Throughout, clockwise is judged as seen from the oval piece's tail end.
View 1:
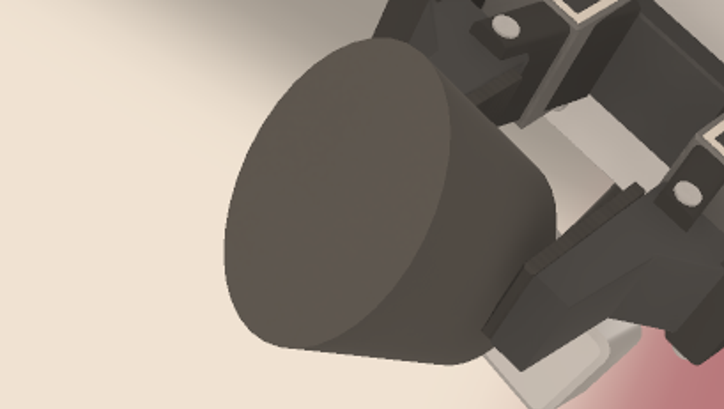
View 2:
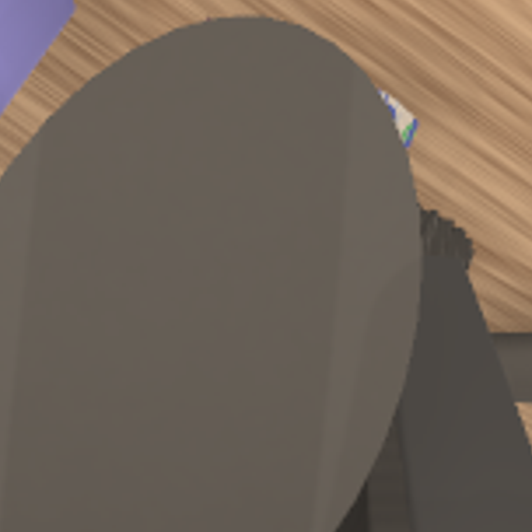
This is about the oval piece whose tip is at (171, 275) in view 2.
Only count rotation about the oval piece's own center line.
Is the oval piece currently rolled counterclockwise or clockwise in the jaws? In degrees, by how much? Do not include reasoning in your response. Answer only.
Clockwise, 17°
